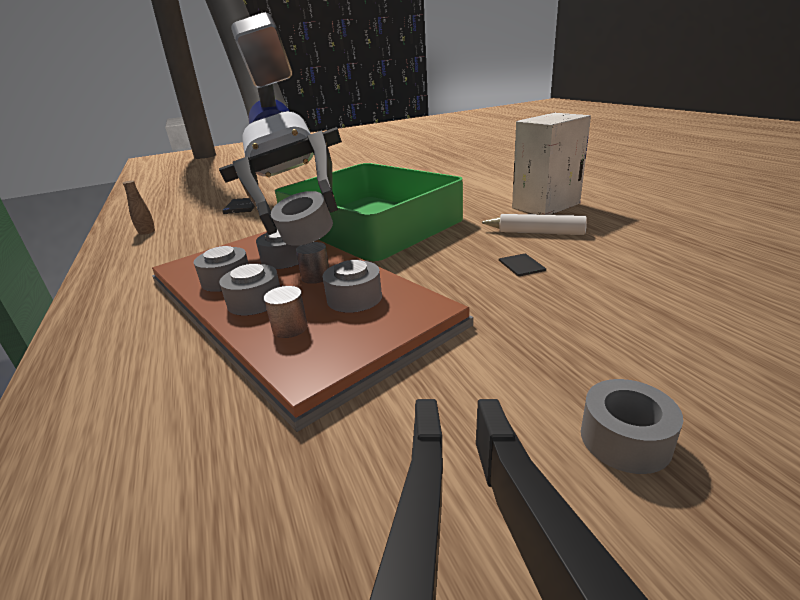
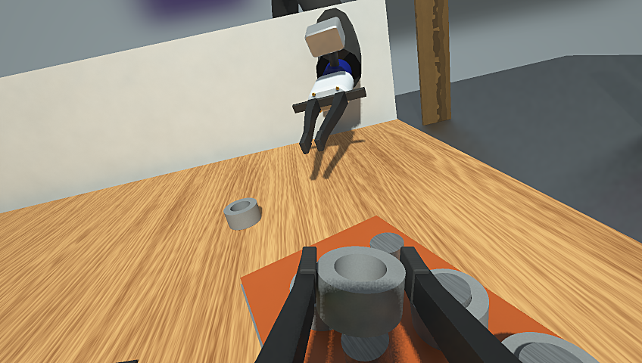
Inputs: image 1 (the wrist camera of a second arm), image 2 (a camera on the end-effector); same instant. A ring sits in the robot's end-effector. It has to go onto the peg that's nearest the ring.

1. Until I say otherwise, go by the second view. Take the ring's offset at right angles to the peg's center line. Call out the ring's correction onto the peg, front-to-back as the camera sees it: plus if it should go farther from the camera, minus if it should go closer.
-4.1 mm
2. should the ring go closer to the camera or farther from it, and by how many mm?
closer to the camera, 4.1 mm
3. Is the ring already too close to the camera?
No
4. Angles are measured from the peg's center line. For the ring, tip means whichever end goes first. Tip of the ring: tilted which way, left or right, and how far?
12° to the left
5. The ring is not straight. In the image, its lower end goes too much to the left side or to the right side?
left
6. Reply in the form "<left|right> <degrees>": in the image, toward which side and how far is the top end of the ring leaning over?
right 12
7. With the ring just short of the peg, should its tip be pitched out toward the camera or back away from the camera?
Back away from the camera
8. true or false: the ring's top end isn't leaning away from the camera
false
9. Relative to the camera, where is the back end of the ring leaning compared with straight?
Away from the camera
